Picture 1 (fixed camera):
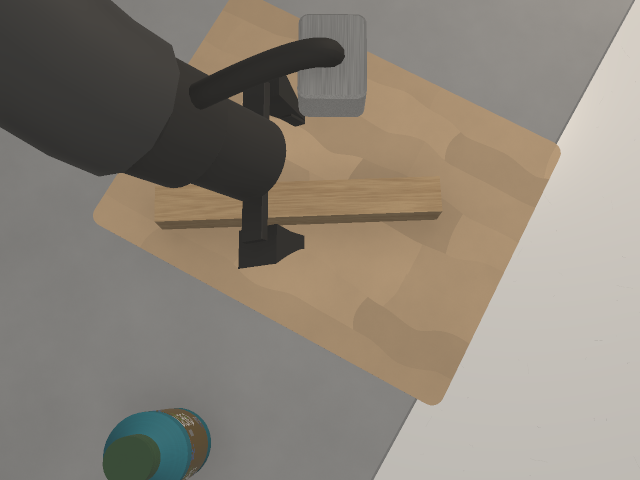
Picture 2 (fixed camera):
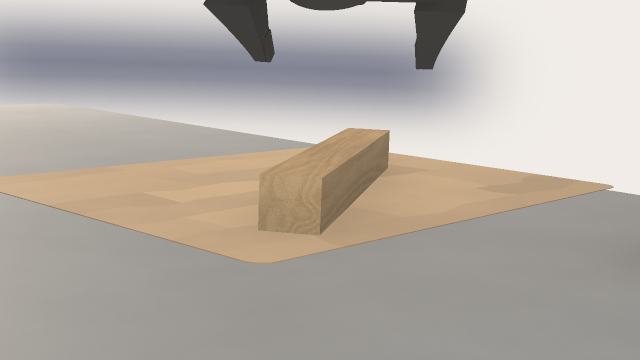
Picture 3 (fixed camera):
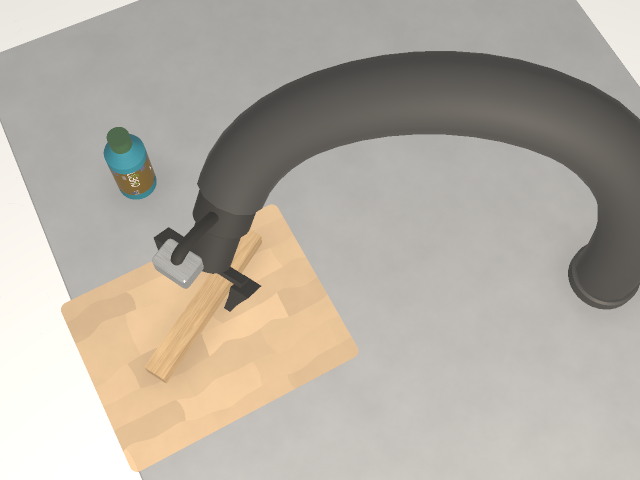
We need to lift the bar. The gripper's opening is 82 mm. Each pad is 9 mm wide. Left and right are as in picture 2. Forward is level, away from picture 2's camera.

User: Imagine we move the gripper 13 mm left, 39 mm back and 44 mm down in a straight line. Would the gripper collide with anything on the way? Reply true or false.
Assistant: false
